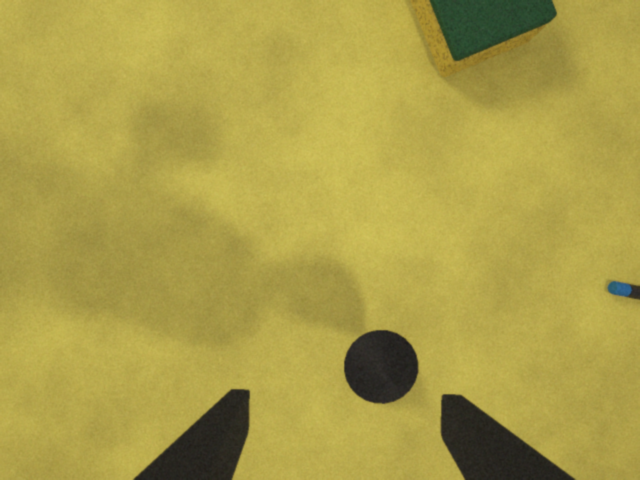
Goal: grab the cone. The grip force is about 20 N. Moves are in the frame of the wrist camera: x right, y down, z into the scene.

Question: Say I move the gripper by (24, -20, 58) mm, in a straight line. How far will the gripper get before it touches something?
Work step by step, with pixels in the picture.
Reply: Path of the gripper's tip: (345, 411) to (381, 318)
Height above the table: 83 mm to 25 mm
Nothing is in the way.
Answer: All the way

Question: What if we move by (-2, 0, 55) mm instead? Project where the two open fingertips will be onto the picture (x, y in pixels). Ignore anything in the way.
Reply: (268, 355) and (399, 358)

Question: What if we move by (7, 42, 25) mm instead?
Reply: (276, 474) and (435, 478)

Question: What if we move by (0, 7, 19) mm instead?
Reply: (259, 404) and (424, 408)
